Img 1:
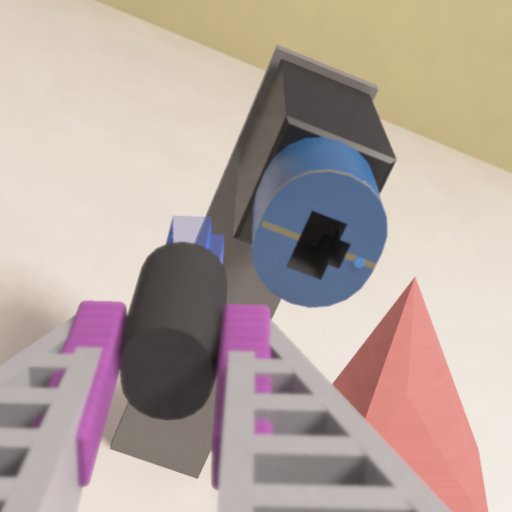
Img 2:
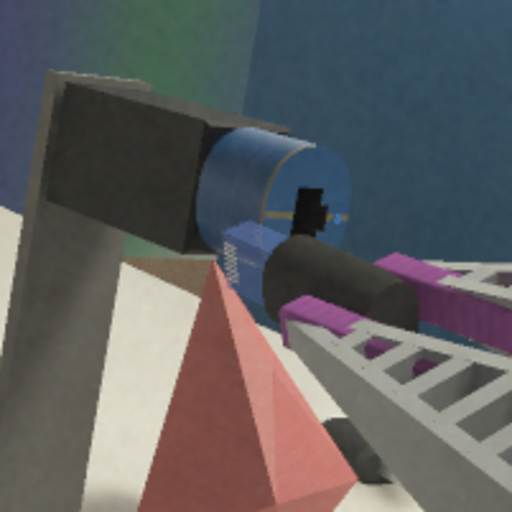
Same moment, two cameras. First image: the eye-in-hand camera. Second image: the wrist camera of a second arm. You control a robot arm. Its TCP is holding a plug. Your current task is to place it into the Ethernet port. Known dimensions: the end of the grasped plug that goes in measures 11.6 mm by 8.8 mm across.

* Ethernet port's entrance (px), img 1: (316, 245)
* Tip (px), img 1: (192, 245)
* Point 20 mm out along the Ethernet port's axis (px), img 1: (323, 294)
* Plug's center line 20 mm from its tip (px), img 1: (180, 302)
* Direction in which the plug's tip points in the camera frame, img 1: [0.03, -0.40, 0.92]
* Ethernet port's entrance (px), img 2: (305, 217)
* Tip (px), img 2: (237, 253)
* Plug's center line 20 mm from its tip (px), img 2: (309, 287)
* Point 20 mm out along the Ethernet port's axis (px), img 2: (378, 241)
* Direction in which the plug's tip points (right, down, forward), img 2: [-0.61, -0.21, 0.77]
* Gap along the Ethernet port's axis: 6 mm
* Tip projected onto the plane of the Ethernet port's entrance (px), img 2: (218, 246)
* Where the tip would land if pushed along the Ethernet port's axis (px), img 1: (194, 233)

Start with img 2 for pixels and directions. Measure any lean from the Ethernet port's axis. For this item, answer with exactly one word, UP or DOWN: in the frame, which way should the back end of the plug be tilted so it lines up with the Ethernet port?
UP

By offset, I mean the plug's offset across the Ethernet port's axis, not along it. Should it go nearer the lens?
No

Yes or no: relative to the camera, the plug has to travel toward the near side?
No

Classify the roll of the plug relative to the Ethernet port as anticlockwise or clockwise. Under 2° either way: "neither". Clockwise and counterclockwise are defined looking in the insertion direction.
Anticlockwise

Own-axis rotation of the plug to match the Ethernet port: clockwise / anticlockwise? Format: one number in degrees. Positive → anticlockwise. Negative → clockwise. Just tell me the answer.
-21
